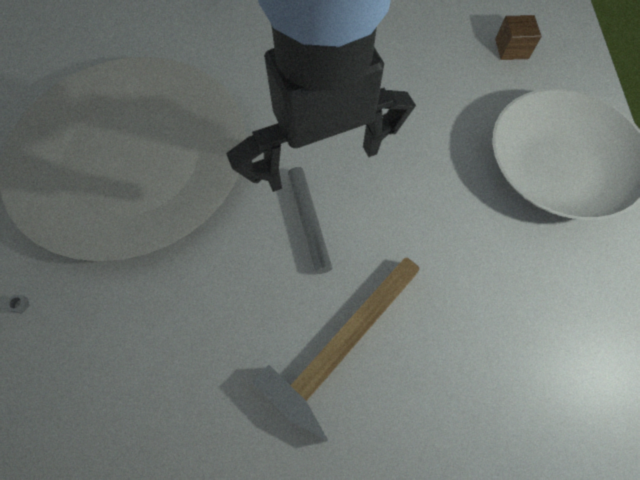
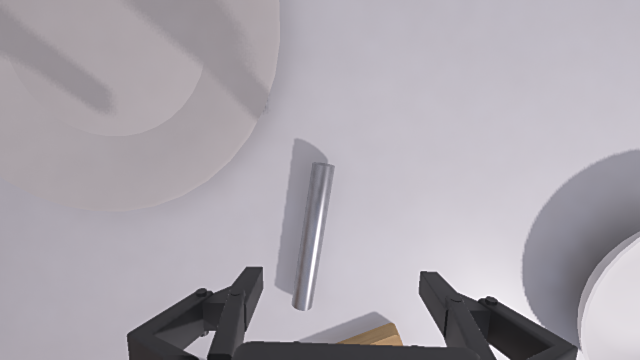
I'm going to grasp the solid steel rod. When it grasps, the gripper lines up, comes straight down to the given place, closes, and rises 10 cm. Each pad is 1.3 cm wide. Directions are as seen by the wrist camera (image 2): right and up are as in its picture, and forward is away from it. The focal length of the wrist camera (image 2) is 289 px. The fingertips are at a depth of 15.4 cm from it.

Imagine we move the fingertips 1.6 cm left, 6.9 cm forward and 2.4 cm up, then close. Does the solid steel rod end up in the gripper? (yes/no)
no

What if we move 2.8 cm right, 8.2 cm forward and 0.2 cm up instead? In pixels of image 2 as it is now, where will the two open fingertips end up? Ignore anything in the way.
(317, 241) and (418, 244)

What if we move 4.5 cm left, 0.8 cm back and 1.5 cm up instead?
(171, 253) and (335, 257)

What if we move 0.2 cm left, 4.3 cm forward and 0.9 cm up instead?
(272, 244) and (394, 247)

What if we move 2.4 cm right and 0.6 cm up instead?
(307, 267) and (464, 271)

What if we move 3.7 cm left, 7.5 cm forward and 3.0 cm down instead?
(235, 284) and (339, 287)

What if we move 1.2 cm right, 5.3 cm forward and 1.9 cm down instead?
(294, 280) and (410, 283)

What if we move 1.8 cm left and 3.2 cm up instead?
(229, 218) and (385, 222)

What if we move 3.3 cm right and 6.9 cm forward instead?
(322, 247) and (430, 250)
